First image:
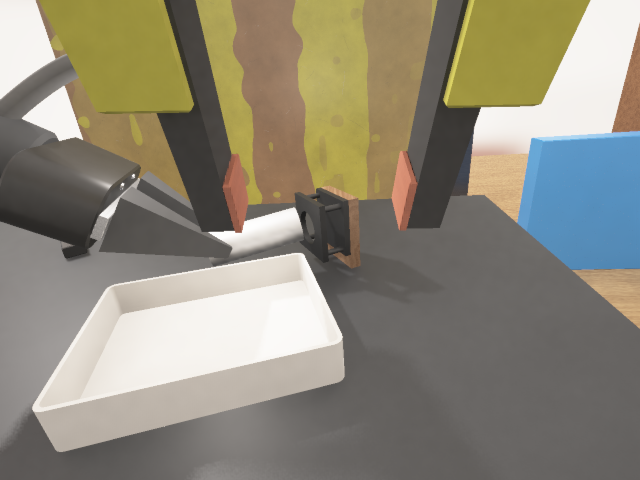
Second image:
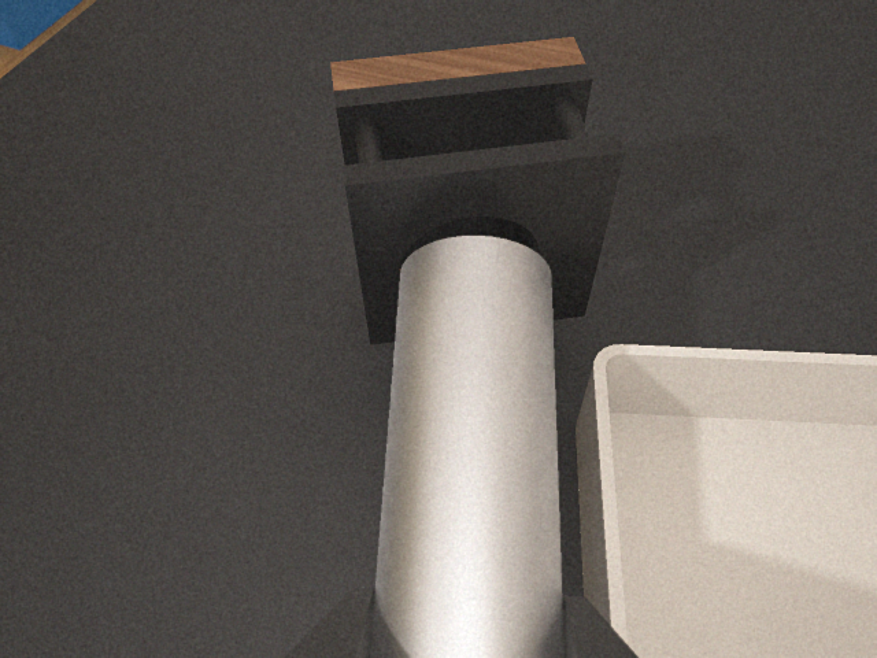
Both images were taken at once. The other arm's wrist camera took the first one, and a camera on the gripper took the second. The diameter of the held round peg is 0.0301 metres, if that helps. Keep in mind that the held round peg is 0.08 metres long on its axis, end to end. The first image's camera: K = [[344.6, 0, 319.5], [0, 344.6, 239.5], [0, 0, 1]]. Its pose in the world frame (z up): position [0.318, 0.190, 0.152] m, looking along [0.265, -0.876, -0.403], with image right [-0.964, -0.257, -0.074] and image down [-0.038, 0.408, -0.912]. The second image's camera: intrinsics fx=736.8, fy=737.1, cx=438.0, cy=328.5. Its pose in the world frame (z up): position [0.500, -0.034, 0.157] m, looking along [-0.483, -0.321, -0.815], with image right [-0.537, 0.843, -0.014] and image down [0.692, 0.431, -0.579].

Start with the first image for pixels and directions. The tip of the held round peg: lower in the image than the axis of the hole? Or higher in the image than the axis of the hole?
Higher
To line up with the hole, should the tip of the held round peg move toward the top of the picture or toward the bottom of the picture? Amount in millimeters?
5.0 mm down
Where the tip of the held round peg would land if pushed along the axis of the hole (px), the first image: (306, 221)
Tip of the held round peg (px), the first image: (298, 223)
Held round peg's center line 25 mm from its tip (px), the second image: (472, 395)
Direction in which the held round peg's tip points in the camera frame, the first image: [0.95, -0.28, 0.15]
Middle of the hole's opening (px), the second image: (469, 267)
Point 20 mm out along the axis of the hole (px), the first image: (286, 232)
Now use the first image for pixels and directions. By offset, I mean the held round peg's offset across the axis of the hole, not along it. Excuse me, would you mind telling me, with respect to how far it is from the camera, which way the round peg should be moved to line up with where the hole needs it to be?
Farther from the camera
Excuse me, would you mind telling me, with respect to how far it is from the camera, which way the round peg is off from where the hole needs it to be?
Too near the camera
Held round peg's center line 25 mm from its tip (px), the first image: (271, 231)
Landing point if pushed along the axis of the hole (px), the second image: (468, 250)
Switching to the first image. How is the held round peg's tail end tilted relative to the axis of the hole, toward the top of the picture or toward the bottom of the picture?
Down
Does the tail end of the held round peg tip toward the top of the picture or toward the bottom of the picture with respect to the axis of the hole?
Down
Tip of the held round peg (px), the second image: (475, 279)
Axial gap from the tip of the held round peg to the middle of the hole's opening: 7.7 mm
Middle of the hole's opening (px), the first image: (307, 227)
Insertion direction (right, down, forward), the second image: [-0.15, -0.80, 0.57]
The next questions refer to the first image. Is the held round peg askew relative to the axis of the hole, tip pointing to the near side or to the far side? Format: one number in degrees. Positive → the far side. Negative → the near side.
-13
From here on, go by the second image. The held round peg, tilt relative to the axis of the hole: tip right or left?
Right
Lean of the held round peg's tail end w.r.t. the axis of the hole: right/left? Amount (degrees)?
12 deg left
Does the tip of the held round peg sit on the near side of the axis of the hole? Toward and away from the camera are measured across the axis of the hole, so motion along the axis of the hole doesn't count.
Yes
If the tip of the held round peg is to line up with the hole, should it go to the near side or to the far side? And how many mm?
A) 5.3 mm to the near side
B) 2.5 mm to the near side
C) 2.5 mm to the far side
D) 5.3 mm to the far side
D
